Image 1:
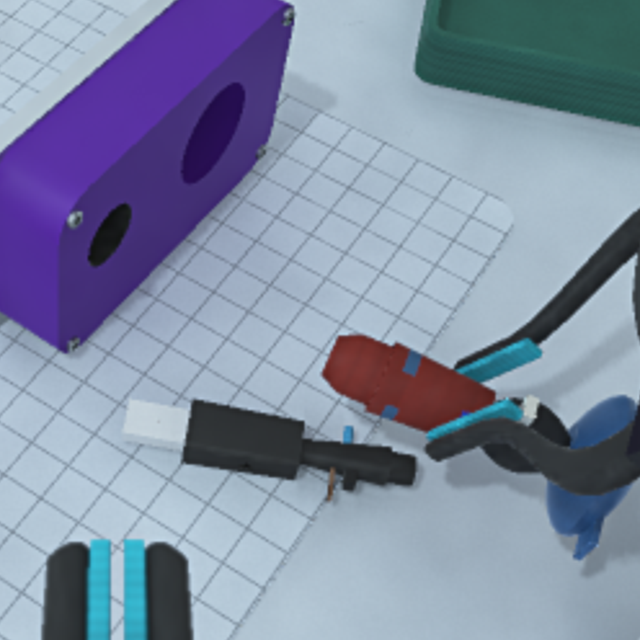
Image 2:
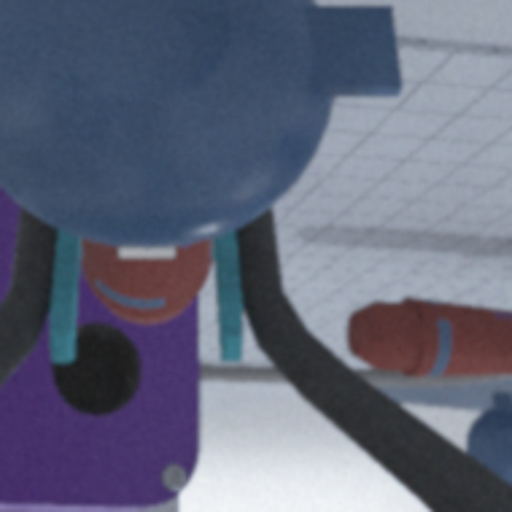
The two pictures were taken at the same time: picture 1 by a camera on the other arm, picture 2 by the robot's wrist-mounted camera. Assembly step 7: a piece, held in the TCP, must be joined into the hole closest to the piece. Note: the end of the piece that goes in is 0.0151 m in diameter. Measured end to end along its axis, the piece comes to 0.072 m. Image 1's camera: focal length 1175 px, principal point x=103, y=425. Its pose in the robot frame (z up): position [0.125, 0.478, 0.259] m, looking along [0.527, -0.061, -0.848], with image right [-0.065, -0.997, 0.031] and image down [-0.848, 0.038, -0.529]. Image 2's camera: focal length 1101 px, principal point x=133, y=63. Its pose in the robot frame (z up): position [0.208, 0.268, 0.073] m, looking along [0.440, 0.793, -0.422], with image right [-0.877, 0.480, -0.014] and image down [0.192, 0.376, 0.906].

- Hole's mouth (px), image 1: x=110, y=235
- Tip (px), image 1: x=329, y=355
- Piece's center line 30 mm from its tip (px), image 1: x=449, y=405
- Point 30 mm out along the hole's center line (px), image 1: x=209, y=295
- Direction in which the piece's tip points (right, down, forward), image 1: [-0.91, -0.40, 0.14]
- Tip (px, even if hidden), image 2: x=146, y=282
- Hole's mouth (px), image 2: x=97, y=368
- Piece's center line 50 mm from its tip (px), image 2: x=146, y=133
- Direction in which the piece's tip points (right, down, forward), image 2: [0.01, 0.48, 0.88]
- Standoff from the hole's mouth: 62 mm
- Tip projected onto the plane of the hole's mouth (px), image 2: x=74, y=356
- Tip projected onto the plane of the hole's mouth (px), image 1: x=120, y=230
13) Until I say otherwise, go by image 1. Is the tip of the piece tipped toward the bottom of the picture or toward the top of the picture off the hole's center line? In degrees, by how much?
Down, 8°
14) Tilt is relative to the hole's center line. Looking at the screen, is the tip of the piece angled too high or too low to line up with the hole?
Too low
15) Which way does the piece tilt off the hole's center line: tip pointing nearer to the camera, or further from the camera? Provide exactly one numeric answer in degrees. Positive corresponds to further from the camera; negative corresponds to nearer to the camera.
-11
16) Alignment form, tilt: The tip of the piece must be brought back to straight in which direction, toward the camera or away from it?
The tip must be brought back 11° away from the camera.
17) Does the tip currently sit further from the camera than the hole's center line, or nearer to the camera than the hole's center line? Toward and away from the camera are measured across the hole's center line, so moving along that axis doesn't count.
Further
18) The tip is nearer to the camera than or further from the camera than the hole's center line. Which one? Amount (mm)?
Further, 4 mm
